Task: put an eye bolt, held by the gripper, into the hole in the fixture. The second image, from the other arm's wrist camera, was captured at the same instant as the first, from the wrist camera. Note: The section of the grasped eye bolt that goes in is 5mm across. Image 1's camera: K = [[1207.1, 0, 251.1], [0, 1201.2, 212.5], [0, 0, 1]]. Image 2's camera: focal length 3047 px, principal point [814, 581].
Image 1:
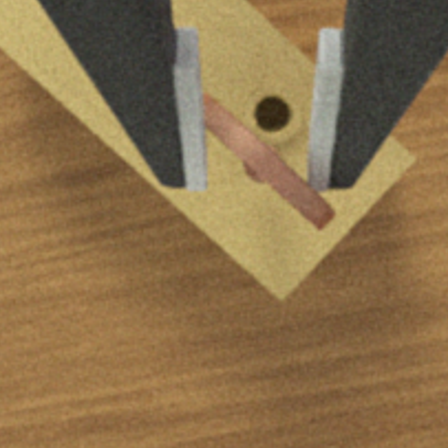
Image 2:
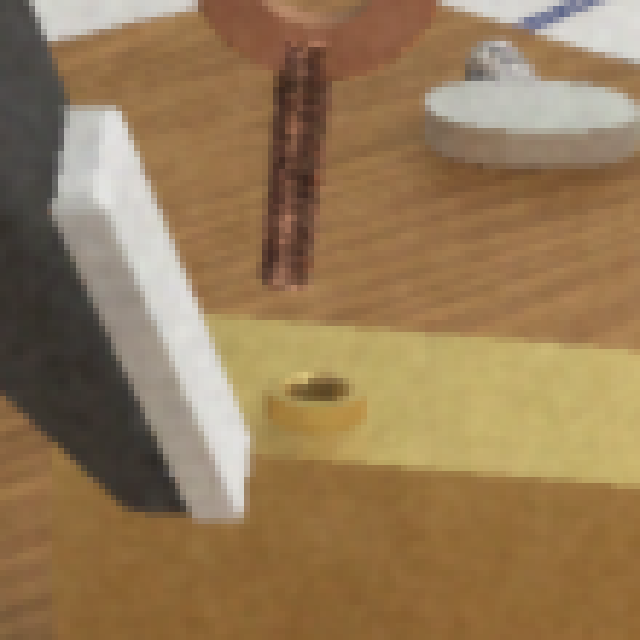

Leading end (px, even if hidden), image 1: [261, 166]
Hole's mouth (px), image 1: [272, 114]
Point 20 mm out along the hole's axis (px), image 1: [274, 121]
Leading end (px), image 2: [285, 280]
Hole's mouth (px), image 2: [316, 387]
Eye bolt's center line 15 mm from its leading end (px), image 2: [299, 125]
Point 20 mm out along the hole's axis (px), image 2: [321, 172]
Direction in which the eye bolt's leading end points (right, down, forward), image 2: [-0.17, 0.85, 0.50]
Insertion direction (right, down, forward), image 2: [-0.10, 0.89, 0.44]
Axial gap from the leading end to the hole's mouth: 7.3 mm
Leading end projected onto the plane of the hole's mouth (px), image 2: [284, 356]
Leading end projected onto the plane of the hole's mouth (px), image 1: [261, 162]
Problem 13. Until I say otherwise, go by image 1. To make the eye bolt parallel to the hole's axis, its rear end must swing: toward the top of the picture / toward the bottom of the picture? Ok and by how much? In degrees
6° down
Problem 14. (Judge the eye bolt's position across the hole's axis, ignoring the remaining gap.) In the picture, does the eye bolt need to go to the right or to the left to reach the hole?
It needs to go to the right.
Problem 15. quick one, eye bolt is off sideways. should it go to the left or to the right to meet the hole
to the right
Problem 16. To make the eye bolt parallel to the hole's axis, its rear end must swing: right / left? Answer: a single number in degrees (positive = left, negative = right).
0
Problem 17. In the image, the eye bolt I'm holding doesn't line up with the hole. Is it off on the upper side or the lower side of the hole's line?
lower
